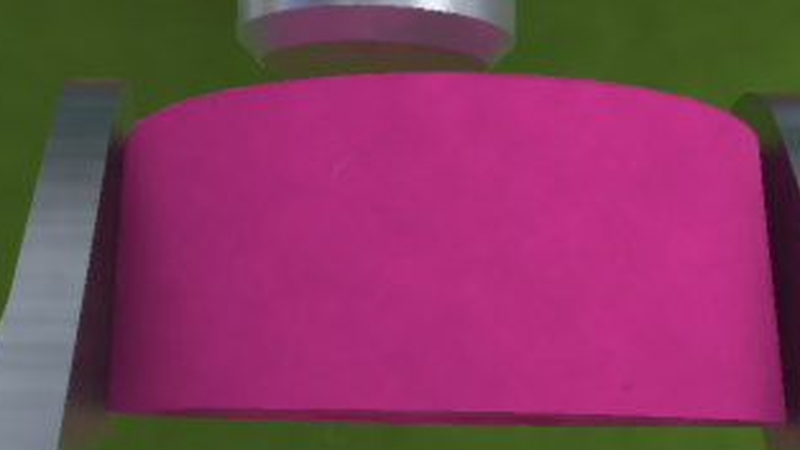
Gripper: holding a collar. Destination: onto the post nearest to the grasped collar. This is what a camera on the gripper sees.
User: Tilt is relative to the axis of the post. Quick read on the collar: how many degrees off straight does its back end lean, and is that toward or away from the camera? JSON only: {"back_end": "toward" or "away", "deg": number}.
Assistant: {"back_end": "toward", "deg": 2}
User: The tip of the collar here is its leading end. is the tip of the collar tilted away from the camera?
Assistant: yes
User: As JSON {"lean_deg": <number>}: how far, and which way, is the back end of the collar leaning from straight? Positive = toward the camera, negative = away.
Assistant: {"lean_deg": 2}
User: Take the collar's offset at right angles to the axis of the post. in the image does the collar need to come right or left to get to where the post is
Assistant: left
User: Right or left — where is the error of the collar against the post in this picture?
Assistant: Right
